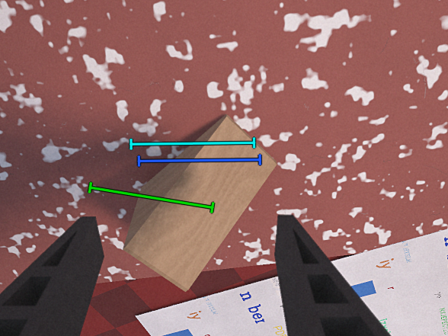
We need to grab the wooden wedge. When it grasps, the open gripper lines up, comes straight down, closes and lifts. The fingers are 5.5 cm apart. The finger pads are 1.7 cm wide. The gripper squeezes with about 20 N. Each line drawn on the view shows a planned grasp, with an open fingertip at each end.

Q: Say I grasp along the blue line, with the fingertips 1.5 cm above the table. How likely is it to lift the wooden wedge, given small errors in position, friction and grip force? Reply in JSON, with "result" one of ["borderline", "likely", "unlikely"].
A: {"result": "unlikely"}
